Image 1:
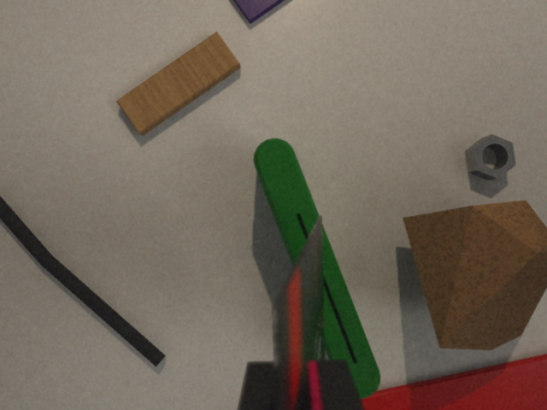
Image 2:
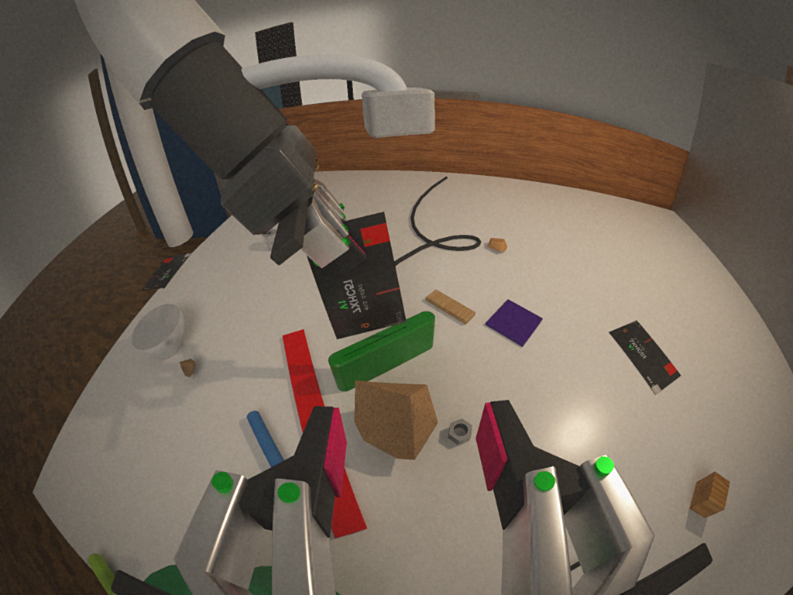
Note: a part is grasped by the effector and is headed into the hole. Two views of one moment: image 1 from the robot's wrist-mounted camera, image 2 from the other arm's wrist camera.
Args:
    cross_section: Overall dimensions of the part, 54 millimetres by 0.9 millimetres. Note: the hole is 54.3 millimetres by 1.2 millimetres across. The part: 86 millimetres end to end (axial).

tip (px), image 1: (322, 300)
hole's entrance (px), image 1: (326, 288)
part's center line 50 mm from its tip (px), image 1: (308, 379)
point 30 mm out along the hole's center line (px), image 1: (342, 308)
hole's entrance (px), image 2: (375, 340)
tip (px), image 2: (371, 330)
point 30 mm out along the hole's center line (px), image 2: (372, 313)
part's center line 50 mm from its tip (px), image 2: (355, 272)
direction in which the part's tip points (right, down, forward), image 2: [0.18, 0.82, 0.54]
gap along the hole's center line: 9 mm
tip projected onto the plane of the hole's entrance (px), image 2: (372, 338)
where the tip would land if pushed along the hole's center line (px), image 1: (319, 294)

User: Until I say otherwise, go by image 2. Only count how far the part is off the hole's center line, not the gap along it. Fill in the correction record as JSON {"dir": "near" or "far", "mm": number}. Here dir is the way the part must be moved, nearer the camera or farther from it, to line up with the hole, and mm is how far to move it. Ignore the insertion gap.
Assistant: {"dir": "near", "mm": 3}

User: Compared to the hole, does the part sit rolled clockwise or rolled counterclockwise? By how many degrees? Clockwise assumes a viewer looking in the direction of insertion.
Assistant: clockwise, 19.9°

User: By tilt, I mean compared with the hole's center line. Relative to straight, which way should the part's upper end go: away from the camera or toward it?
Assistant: Its upper end should go toward the camera.

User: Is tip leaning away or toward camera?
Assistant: toward

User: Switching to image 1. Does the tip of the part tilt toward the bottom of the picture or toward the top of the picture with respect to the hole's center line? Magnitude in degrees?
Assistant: up, 6.4°

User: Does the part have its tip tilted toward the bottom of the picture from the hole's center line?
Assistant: no

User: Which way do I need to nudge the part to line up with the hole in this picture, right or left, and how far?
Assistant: Right, 3 mm

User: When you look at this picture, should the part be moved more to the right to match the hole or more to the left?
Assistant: right
